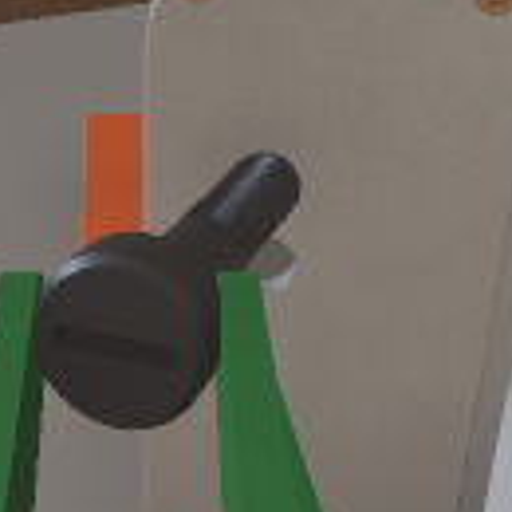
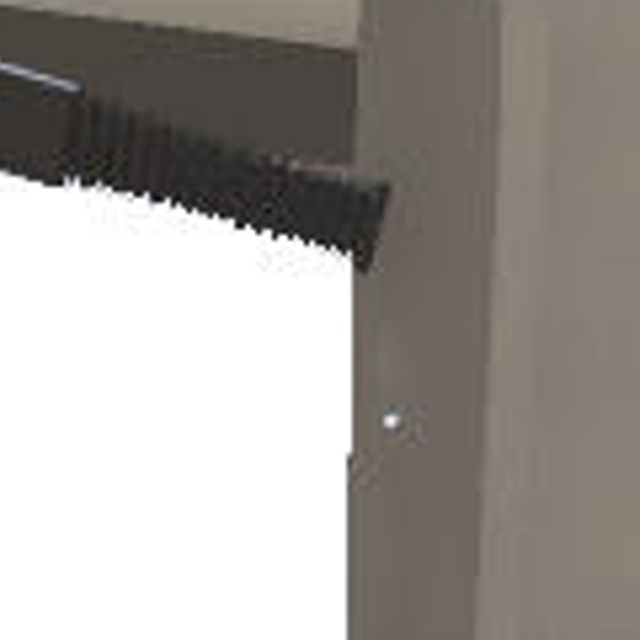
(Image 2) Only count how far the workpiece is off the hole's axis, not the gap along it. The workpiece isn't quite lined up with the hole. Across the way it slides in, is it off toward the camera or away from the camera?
toward
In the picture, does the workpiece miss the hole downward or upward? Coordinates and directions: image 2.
It misses upward in the picture.
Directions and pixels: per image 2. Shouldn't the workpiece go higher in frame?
No
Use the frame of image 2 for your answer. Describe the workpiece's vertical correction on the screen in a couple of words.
Move it down
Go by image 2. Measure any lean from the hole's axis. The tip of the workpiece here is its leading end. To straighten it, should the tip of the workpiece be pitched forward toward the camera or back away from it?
The tip should be pitched back away from the camera.
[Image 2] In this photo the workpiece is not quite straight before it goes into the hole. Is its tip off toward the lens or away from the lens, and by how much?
Toward the lens, 10.0°
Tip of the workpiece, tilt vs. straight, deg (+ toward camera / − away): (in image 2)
10.0°
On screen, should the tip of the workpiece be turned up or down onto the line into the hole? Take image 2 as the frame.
up
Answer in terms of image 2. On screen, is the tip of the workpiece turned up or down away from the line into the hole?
down
